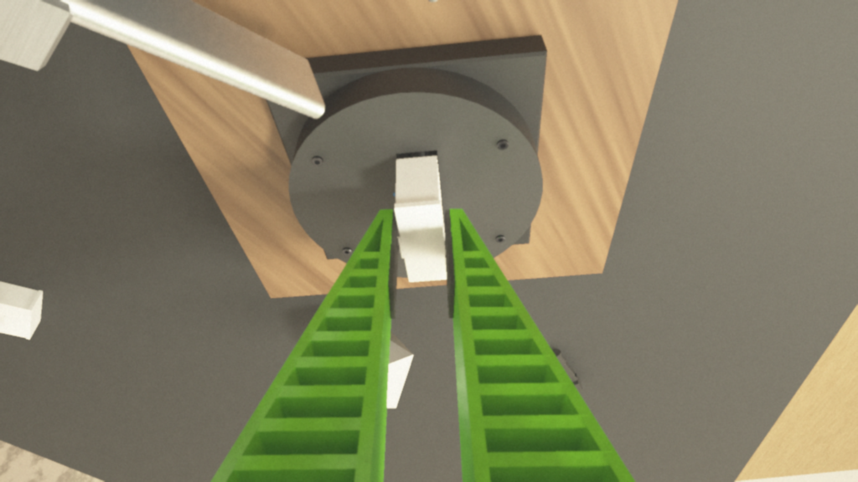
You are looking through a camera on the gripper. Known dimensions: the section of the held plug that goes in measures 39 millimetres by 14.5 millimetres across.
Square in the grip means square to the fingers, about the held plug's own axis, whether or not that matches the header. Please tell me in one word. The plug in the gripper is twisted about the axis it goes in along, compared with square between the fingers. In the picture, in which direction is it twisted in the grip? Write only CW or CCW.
CCW
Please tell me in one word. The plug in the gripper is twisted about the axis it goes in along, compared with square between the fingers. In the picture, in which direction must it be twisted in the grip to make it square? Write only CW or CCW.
CW
